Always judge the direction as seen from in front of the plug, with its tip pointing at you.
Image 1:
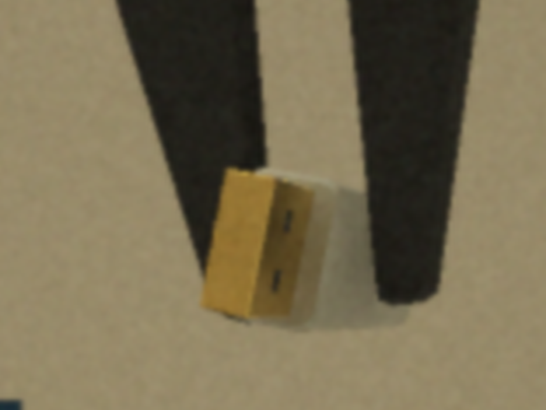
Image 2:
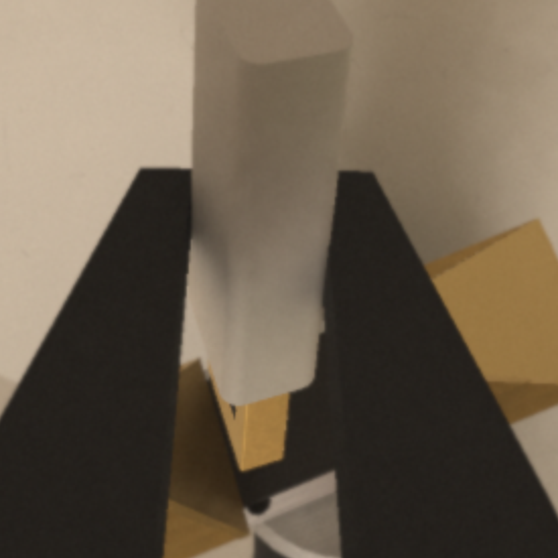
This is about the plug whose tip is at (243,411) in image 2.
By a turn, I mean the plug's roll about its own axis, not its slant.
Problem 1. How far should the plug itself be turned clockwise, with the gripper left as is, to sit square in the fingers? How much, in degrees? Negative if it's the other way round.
-19
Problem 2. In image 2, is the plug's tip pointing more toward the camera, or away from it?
away
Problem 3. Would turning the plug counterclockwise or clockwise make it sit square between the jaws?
counterclockwise
